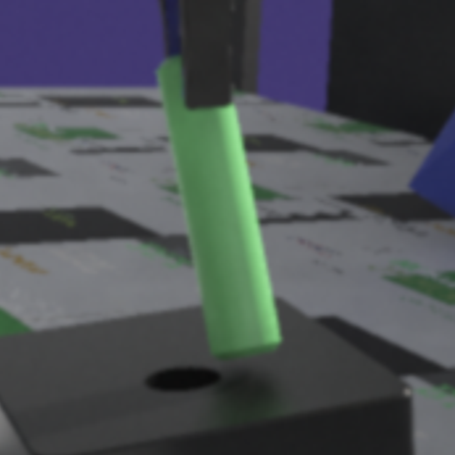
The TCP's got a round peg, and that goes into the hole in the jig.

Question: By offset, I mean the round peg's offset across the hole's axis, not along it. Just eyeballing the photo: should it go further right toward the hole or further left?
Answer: It should go further left.
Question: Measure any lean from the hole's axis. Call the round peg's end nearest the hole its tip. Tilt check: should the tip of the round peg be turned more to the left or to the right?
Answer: left
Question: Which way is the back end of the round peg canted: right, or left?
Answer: It's canted left.
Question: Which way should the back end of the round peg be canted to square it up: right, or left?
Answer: It should be canted right.
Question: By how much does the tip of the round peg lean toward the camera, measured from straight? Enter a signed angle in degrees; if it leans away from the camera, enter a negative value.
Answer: 17°
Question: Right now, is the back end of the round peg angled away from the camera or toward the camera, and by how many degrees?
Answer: Away from the camera, 17 degrees
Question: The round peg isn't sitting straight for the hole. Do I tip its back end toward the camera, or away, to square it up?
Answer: Toward
